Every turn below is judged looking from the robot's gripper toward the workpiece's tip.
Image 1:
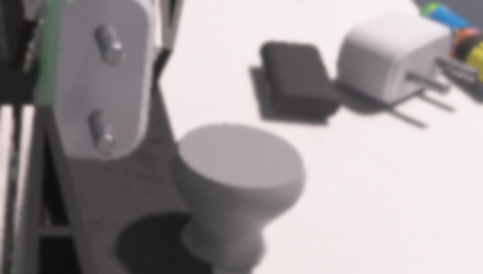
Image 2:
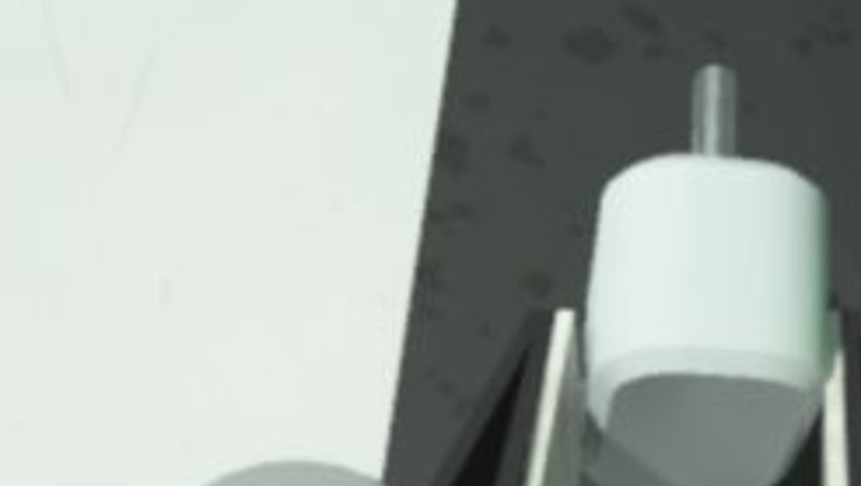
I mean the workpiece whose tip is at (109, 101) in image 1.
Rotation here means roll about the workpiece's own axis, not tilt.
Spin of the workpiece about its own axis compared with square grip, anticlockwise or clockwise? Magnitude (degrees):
10 degrees clockwise
